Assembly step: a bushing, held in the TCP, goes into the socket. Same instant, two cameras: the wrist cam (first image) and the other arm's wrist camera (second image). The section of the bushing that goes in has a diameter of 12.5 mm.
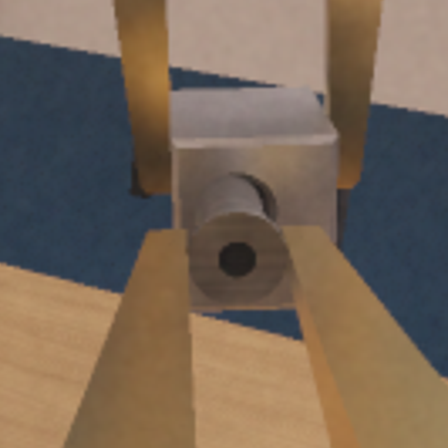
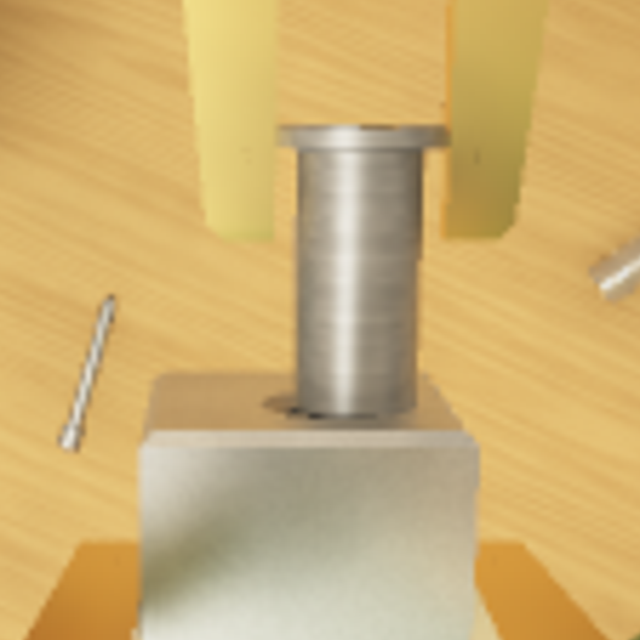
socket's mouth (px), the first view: (237, 212)
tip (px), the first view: (228, 206)
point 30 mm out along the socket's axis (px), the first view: (248, 271)
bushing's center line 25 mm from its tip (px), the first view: (236, 253)
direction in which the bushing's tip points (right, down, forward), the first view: [-0.02, -0.35, 0.94]
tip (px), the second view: (354, 405)
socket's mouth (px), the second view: (337, 404)
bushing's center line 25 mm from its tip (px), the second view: (360, 155)
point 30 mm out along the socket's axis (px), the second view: (343, 104)
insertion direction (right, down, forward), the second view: [0.00, 0.97, 0.26]
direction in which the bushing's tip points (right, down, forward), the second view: [0.00, 0.97, 0.26]
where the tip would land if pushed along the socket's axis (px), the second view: (354, 406)
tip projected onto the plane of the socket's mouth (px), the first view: (228, 206)
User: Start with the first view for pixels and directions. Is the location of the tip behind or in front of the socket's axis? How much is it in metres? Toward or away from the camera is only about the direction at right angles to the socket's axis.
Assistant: in front, 0.0015 m
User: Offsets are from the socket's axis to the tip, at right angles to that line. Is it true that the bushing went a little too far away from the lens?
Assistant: No
